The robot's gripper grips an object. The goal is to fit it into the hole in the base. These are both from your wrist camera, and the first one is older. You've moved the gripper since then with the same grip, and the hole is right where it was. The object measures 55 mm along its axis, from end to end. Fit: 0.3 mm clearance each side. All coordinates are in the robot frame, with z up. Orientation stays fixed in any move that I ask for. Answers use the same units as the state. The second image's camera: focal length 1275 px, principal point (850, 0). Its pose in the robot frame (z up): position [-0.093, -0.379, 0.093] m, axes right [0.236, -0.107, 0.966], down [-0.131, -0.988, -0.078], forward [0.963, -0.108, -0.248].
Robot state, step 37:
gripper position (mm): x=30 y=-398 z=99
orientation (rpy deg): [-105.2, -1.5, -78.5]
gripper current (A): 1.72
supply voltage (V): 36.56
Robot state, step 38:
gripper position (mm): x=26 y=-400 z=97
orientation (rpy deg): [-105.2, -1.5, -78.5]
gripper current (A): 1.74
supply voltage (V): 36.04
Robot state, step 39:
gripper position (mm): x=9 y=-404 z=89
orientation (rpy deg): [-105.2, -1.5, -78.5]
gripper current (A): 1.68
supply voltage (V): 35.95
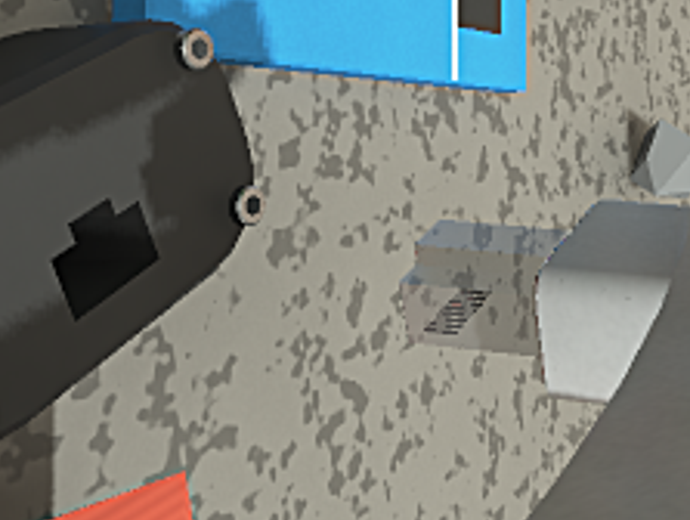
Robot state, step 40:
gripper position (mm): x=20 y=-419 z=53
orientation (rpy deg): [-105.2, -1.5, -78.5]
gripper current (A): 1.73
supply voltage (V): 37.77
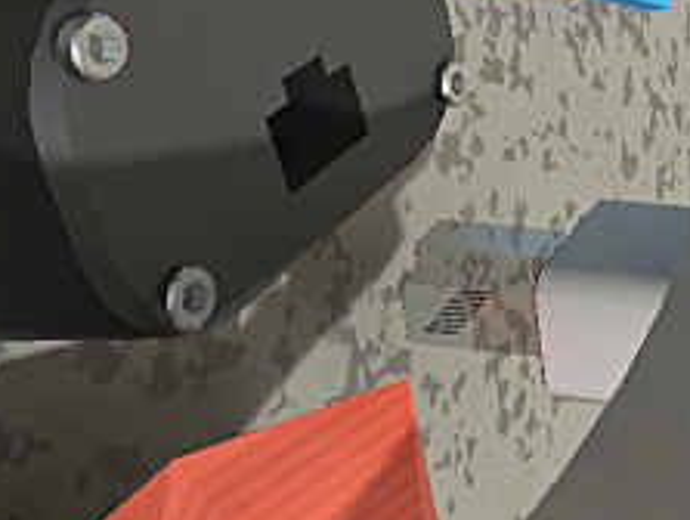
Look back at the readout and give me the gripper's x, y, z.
x=20 y=-419 z=53

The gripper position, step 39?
x=9 y=-404 z=89
